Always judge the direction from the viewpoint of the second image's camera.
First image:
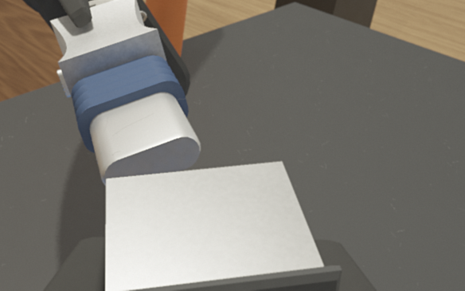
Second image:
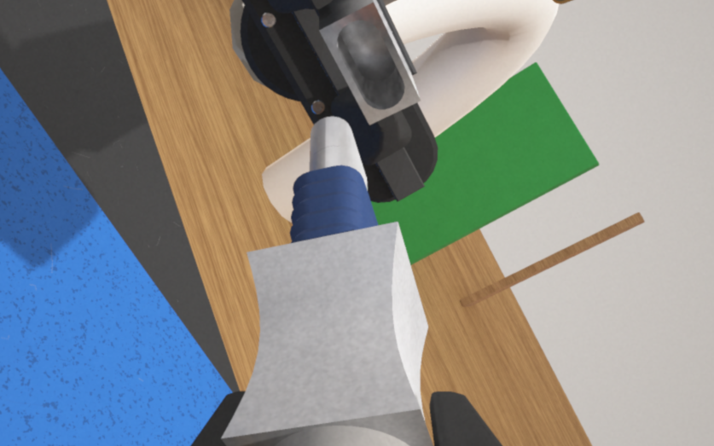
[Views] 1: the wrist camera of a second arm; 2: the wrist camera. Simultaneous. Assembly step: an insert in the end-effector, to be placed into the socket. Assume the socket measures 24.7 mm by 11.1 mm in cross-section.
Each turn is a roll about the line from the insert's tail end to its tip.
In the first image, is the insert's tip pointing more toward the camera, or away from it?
toward

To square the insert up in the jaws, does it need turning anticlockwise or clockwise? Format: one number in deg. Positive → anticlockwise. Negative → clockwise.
-16
